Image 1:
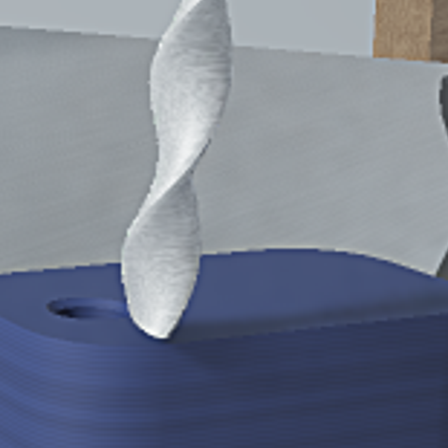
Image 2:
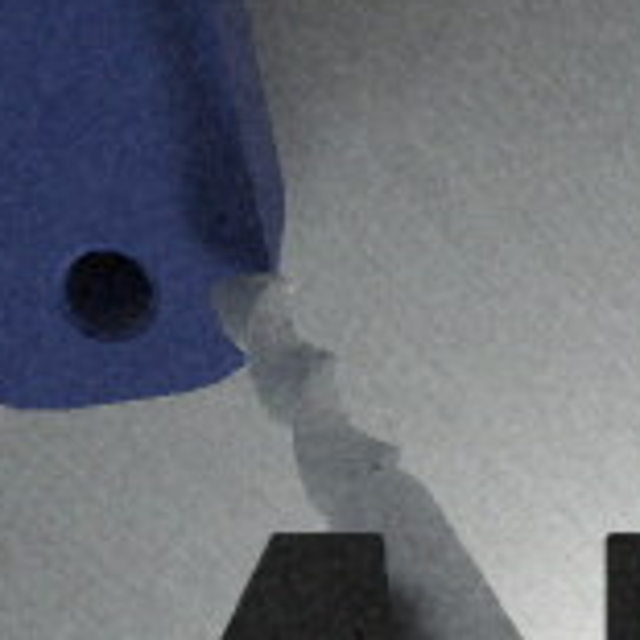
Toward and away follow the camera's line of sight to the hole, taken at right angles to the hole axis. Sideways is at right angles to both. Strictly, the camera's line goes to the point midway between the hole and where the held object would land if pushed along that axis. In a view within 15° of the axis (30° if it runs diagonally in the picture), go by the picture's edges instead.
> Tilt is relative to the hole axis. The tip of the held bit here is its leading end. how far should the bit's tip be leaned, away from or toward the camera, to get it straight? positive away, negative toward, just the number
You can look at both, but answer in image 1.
-12°
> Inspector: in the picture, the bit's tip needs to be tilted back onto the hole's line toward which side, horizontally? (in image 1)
Right
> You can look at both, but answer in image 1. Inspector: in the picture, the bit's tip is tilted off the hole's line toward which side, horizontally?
Left
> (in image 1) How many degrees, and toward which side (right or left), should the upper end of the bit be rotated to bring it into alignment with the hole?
6° to the left
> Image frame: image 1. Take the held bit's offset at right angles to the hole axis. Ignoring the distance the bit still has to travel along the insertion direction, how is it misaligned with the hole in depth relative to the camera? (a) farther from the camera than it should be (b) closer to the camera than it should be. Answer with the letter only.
b
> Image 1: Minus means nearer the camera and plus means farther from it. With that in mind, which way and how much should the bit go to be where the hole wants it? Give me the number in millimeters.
+13.0 mm
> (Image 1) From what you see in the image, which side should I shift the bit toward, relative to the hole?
The left
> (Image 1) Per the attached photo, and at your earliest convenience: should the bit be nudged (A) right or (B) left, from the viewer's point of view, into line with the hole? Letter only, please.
B
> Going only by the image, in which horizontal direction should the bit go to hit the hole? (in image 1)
Leftward
